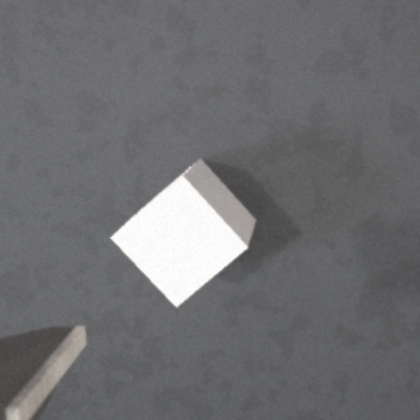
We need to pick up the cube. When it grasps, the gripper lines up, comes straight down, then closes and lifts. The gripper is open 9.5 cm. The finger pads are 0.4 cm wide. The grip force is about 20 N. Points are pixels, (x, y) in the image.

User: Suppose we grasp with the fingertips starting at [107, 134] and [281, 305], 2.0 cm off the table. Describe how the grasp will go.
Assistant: It's held firmly, and lifts cleanly.
